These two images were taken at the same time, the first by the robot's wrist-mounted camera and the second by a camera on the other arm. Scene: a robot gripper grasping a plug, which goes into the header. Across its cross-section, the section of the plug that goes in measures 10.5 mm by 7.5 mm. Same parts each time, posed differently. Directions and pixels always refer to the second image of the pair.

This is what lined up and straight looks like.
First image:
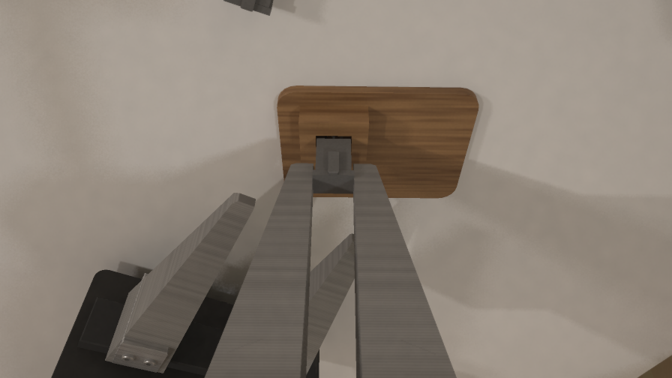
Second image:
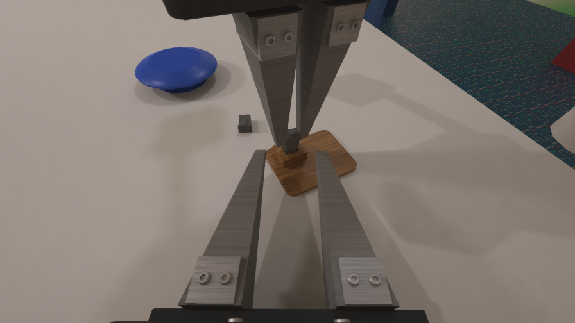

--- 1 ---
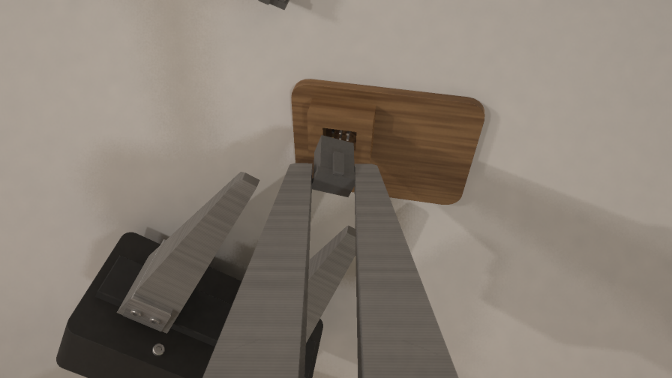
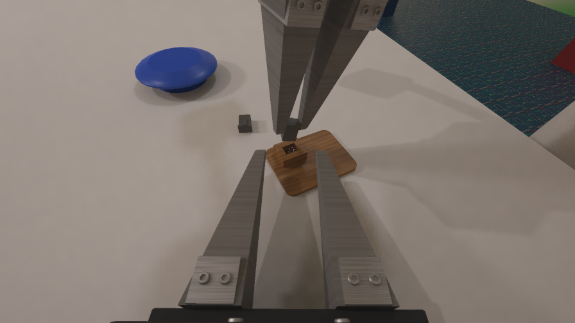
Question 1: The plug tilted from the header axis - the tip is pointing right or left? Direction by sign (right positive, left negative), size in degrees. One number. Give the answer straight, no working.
-8.8
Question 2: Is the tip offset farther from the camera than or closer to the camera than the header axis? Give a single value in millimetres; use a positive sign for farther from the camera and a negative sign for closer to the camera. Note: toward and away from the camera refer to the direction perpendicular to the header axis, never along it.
3.2
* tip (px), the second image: (287, 138)
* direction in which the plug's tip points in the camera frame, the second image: [-0.19, 0.67, 0.72]

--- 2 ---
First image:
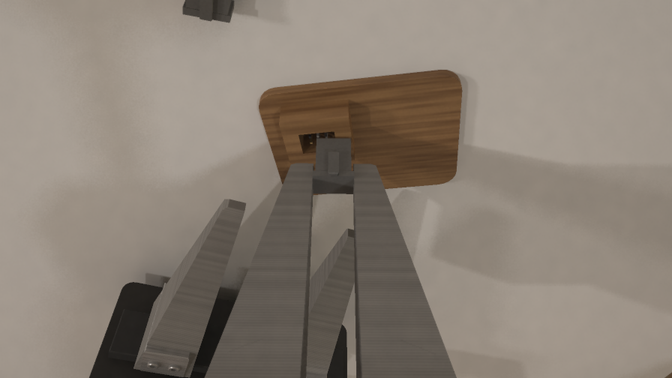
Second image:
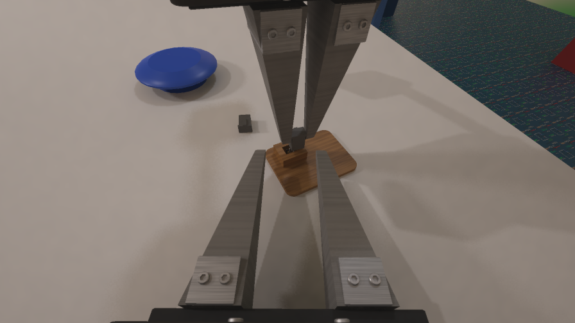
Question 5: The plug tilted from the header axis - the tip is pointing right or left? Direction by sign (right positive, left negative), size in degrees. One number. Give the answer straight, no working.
-0.4
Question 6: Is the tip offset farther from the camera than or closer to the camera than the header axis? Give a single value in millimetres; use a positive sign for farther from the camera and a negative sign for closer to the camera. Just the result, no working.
1.5
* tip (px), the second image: (296, 146)
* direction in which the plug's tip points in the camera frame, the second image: [-0.05, 0.61, 0.79]

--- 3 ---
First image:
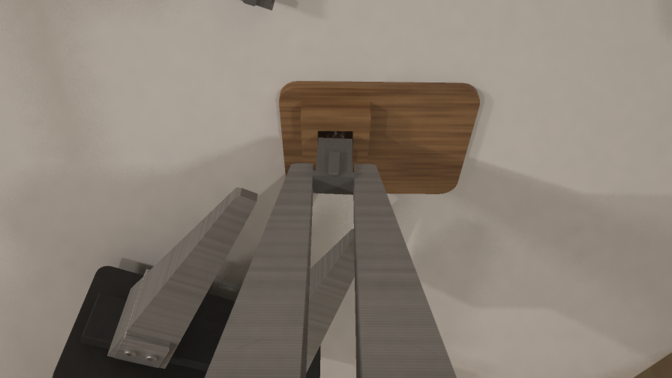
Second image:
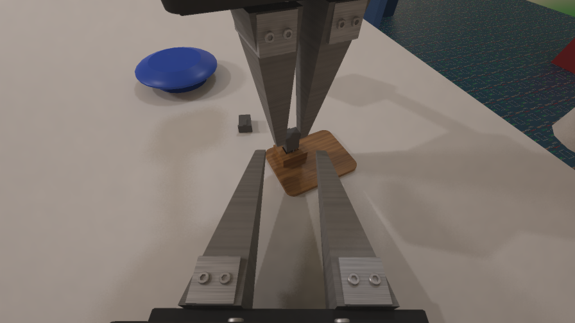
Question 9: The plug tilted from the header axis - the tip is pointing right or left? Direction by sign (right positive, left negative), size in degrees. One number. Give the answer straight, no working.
0.6
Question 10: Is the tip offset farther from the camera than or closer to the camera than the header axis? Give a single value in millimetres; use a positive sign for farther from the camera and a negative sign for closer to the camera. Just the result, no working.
-0.2
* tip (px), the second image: (290, 146)
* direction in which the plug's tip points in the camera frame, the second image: [-0.03, 0.58, 0.81]
